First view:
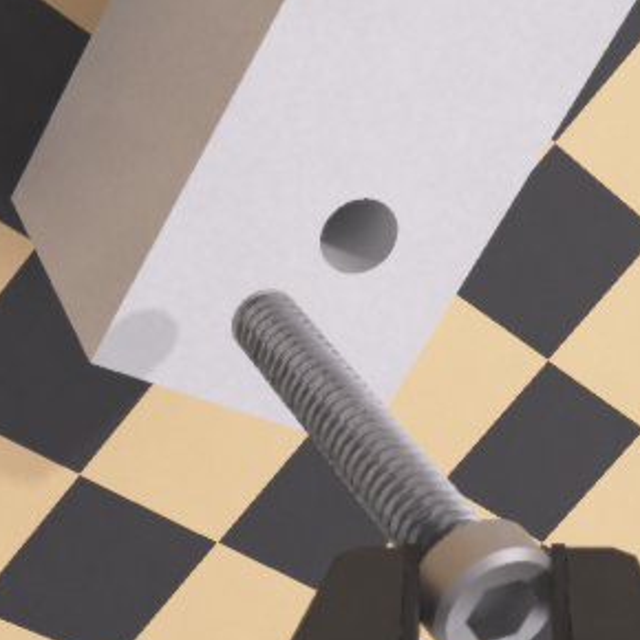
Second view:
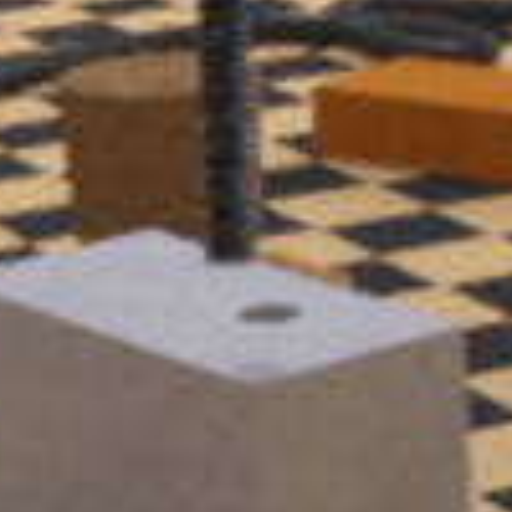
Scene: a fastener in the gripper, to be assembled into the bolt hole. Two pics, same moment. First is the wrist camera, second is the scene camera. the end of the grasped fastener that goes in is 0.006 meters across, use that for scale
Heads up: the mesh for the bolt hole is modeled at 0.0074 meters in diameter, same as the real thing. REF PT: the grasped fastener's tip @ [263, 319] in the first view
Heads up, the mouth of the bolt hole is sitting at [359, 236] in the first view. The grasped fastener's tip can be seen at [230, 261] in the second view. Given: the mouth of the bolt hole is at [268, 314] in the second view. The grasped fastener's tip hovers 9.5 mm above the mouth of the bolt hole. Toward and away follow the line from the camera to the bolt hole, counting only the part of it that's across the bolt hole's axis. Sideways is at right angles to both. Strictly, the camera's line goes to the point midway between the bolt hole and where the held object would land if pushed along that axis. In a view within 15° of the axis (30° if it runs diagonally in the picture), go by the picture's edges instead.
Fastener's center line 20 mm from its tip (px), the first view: [366, 445]
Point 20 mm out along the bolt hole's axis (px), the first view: [448, 347]
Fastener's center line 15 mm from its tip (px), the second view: [225, 124]
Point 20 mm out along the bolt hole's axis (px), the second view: [258, 140]
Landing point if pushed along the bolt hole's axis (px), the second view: [235, 345]
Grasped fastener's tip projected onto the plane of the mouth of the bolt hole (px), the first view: [229, 266]
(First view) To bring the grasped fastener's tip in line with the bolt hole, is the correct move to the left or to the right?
Right
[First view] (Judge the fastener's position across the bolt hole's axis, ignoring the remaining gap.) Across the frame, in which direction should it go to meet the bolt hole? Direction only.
right
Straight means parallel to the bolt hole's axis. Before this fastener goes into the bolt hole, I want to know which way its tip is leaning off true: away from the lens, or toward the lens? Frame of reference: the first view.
Toward the lens
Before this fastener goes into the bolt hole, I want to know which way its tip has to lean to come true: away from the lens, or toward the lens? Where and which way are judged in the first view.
Away from the lens
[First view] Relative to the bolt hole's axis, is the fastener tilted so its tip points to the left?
Yes
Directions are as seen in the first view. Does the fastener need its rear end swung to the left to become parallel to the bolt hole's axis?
Yes
